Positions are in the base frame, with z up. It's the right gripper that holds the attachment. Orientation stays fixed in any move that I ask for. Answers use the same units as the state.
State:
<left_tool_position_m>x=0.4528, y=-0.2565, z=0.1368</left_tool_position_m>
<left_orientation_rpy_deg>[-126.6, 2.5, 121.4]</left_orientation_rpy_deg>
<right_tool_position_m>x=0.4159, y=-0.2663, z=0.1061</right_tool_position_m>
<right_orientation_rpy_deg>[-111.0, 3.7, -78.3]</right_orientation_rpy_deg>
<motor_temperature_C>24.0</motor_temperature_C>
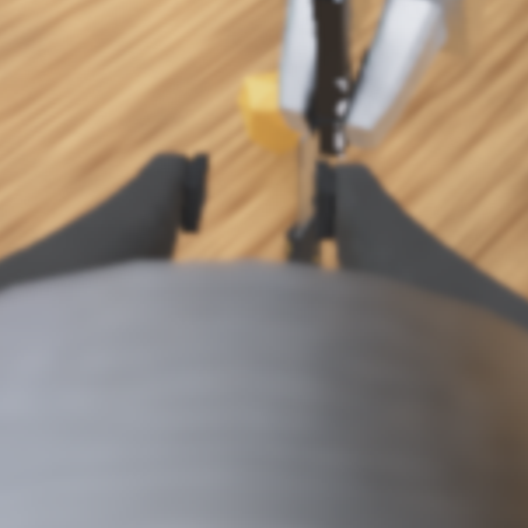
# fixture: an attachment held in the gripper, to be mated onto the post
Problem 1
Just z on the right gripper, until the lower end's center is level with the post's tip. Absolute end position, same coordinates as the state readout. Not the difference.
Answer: x=0.4159, y=-0.2663, z=0.1041
